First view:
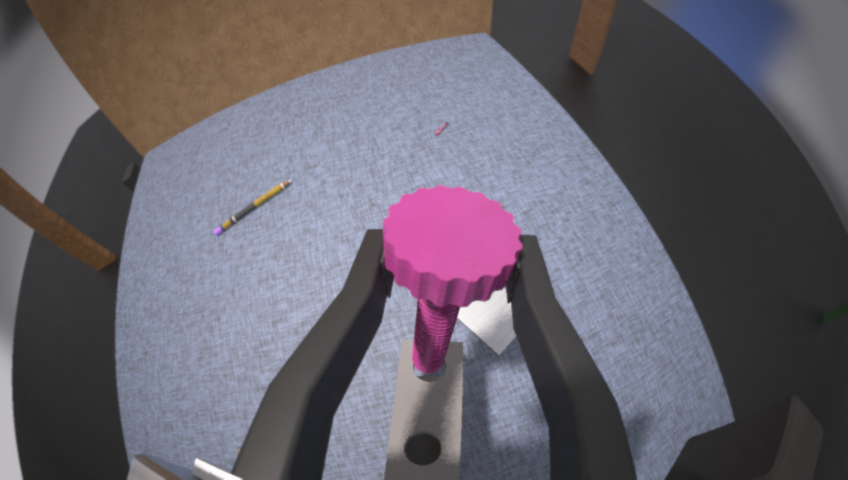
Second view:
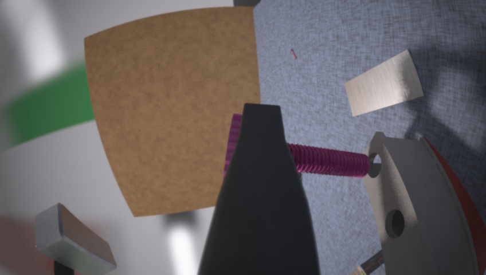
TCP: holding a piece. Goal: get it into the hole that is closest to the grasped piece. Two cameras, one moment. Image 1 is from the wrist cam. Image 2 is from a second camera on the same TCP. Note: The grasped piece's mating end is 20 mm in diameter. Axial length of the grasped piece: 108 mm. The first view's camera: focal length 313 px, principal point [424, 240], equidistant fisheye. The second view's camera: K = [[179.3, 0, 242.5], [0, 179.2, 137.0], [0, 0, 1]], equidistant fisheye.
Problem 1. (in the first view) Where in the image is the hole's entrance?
[429, 366]

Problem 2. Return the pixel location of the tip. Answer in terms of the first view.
[427, 359]

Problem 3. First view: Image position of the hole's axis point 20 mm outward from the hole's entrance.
[428, 353]

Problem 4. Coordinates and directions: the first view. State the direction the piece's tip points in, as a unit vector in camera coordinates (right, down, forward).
[-0.07, 0.71, 0.70]

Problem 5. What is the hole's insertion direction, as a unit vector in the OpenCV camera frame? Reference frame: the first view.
[0.03, 0.73, 0.69]

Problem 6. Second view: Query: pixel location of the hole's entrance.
[373, 165]

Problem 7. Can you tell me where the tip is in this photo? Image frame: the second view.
[362, 165]

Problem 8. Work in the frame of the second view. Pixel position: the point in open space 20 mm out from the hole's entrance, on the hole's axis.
[355, 165]

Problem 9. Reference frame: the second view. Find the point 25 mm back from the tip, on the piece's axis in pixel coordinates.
[339, 163]

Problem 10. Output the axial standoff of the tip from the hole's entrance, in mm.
11.4

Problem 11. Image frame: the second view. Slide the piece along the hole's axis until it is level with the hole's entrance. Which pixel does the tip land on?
[373, 166]

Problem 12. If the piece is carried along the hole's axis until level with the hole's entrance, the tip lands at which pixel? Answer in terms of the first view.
[428, 366]

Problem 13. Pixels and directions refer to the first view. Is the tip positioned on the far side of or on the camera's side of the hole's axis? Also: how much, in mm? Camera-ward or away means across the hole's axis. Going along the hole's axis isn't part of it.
0.1 mm to the far side

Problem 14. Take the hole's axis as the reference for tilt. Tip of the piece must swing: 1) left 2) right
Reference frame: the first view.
2

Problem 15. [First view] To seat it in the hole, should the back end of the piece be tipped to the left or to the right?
left

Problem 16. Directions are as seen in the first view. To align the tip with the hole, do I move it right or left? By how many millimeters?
0.9 mm right

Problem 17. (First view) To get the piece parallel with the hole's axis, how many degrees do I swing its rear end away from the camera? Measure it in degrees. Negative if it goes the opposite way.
1
